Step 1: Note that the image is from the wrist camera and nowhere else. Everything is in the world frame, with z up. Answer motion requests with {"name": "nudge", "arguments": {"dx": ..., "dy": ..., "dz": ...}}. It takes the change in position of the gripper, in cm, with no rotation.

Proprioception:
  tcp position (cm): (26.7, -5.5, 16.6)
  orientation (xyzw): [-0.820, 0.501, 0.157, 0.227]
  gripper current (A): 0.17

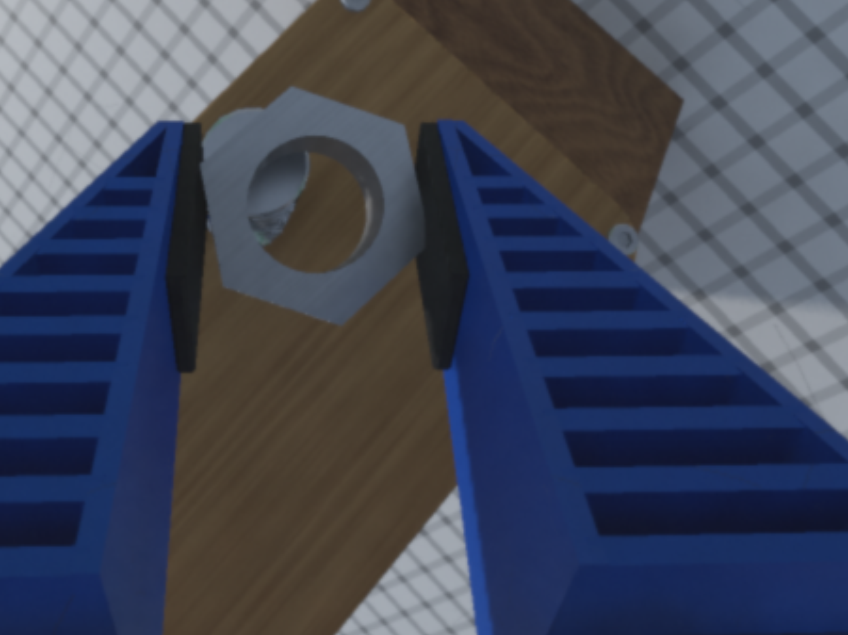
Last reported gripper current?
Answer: 0.17 A
